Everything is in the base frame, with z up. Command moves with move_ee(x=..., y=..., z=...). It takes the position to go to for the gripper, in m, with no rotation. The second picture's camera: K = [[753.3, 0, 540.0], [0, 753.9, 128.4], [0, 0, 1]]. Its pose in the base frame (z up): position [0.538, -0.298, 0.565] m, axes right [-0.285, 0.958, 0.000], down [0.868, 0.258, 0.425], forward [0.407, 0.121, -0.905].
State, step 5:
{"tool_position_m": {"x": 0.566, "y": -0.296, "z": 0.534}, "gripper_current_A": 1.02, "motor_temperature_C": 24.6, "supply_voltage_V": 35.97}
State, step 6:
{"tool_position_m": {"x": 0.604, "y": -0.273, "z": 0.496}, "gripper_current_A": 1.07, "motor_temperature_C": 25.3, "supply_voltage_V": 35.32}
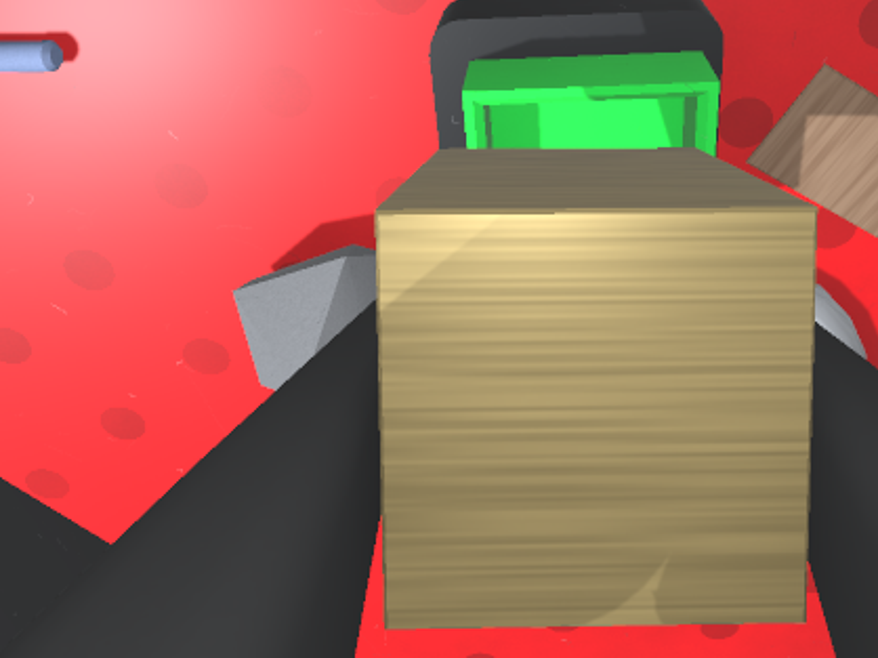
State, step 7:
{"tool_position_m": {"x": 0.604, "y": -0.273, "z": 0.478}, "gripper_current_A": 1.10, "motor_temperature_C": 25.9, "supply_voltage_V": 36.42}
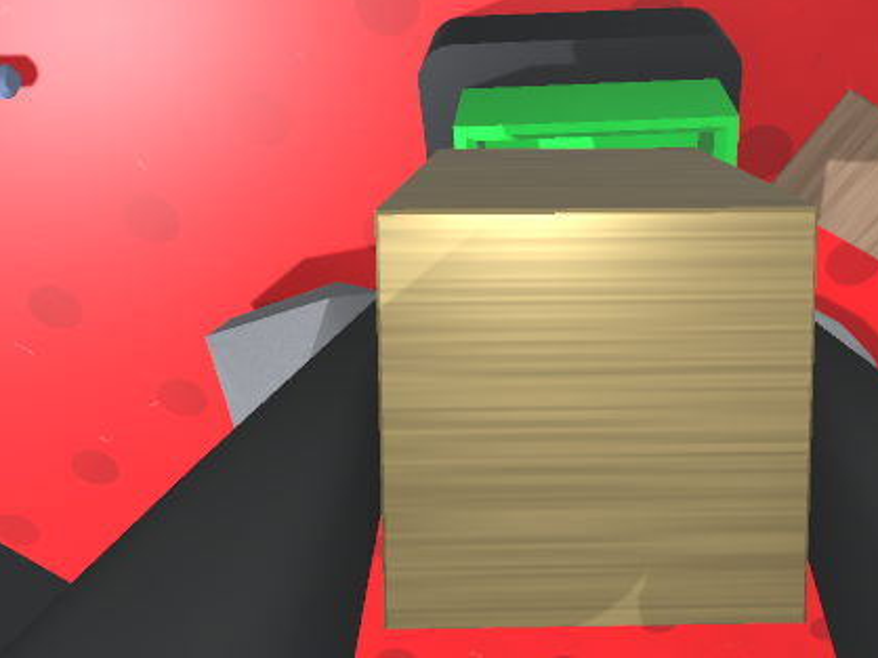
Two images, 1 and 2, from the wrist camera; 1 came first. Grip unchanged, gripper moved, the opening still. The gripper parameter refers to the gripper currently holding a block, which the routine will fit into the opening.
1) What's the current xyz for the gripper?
{"x": 0.604, "y": -0.273, "z": 0.478}

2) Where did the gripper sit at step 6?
{"x": 0.604, "y": -0.273, "z": 0.496}

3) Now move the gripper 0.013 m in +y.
move_ee(x=0.604, y=-0.260, z=0.478)
